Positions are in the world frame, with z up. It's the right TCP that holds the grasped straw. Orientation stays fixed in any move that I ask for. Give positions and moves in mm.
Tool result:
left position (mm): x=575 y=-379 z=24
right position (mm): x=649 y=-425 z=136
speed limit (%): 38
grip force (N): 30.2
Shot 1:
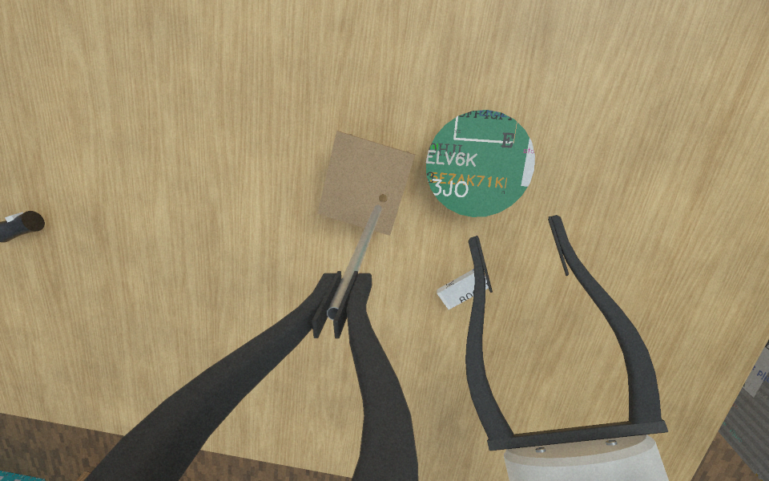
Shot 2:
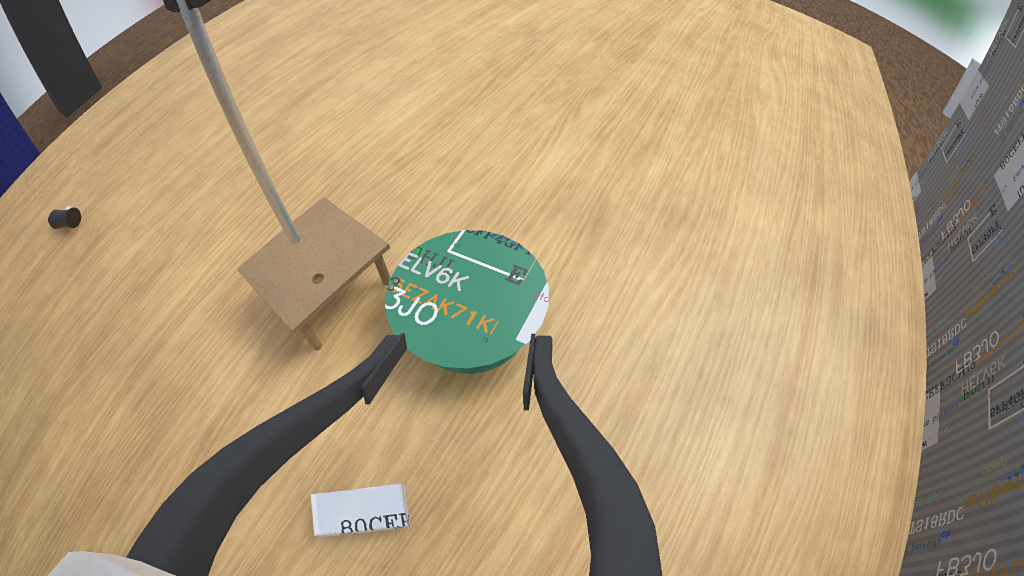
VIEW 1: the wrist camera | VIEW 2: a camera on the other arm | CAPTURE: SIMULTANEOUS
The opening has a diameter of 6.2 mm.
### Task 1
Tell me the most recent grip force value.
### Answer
30.2 N
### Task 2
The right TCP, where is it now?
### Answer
x=649 y=-425 z=136
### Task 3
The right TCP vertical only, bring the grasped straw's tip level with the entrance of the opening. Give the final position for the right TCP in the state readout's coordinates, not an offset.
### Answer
x=649 y=-425 z=108
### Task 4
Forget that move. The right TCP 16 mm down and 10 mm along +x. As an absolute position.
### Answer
x=659 y=-425 z=120
